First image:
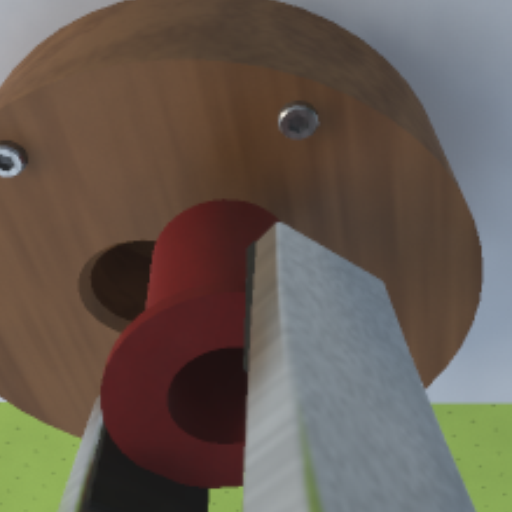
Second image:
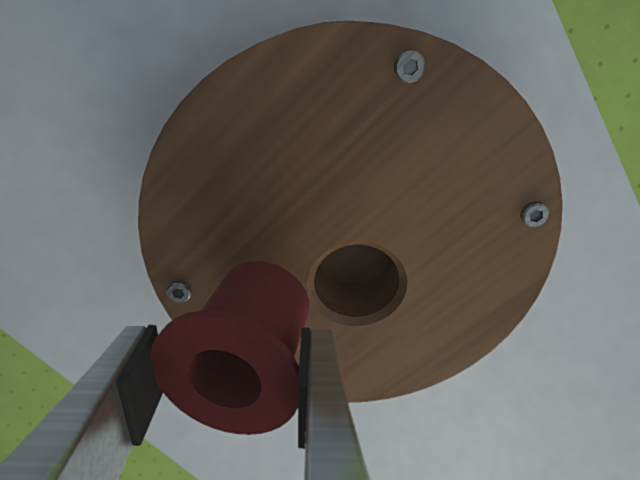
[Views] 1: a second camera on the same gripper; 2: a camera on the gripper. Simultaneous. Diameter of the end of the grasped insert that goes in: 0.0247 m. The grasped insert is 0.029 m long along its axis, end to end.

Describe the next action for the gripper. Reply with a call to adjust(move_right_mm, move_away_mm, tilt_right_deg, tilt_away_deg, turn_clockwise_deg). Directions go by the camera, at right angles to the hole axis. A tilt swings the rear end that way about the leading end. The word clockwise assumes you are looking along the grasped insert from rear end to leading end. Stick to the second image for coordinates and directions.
adjust(25.6, 0.9, 11, -2, 0)
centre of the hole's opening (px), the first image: (149, 292)
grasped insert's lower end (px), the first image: (224, 261)
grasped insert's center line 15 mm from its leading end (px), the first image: (227, 322)
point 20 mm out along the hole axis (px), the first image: (131, 382)
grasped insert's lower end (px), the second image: (264, 301)
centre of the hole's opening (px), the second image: (357, 286)
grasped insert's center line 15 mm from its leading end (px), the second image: (245, 337)
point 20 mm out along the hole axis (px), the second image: (362, 329)
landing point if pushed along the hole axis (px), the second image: (268, 280)
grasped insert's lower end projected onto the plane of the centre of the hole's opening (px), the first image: (227, 220)
